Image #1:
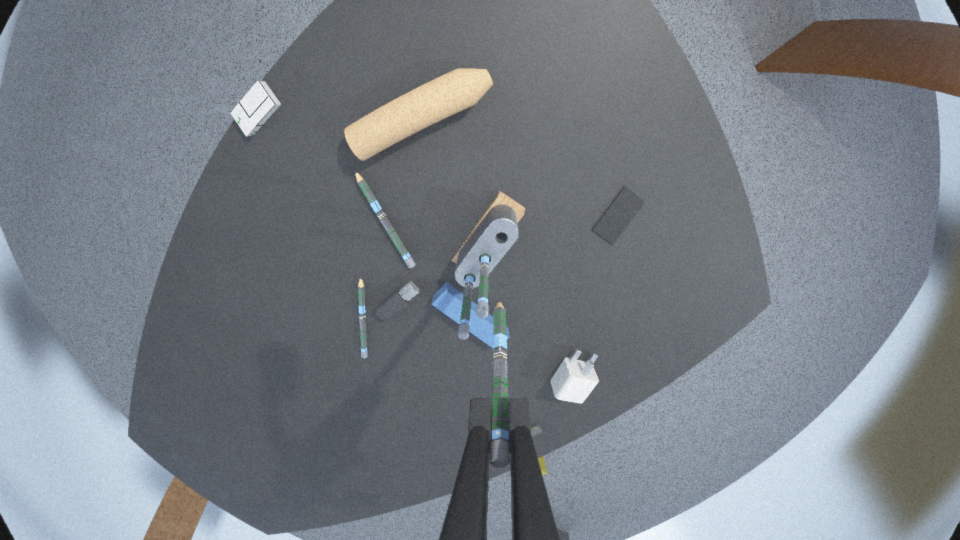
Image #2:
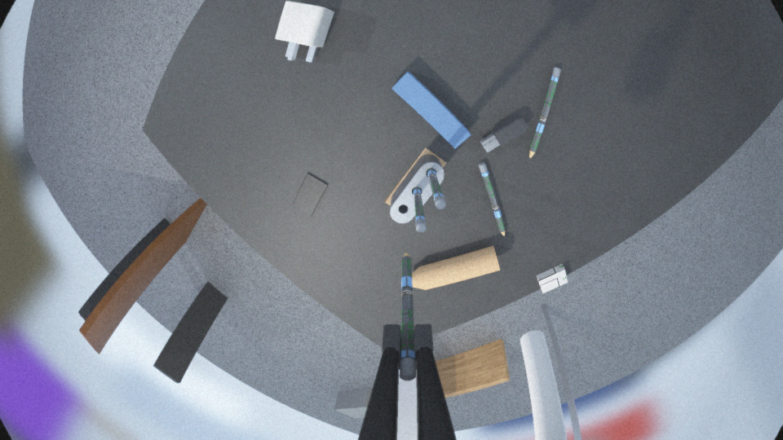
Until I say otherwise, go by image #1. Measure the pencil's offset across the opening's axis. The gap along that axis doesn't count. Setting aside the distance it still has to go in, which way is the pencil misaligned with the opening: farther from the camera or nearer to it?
Farther
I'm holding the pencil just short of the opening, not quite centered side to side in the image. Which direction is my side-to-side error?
Leftward.
